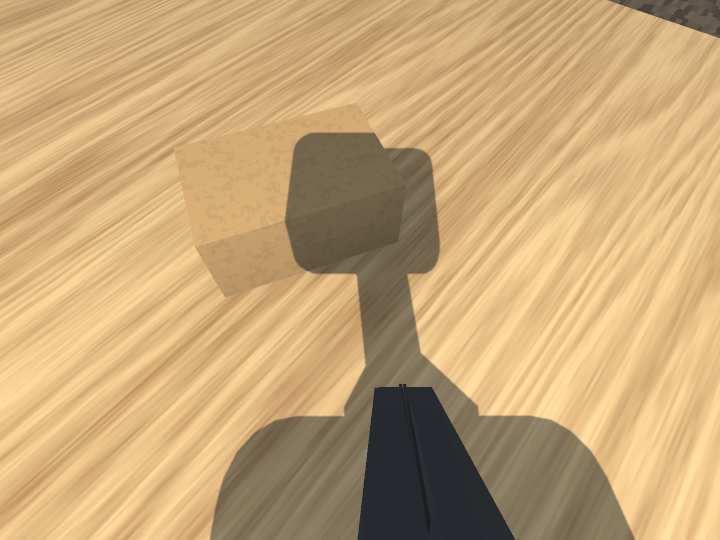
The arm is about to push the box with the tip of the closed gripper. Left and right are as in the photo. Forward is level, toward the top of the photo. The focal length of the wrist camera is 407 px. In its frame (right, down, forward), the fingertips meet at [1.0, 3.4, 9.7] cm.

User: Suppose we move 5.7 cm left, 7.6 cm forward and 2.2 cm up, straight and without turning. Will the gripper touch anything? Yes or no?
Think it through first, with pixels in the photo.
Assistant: Path of the gripper's tip: [401, 411] to [198, 124]
Height above the table: 1.4 cm to 3.6 cm
After 5.5 cm, a finger hits the box at [256, 229].
Answer: Yes

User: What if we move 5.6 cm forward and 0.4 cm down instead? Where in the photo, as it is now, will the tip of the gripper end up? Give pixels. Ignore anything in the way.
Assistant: [390, 231]
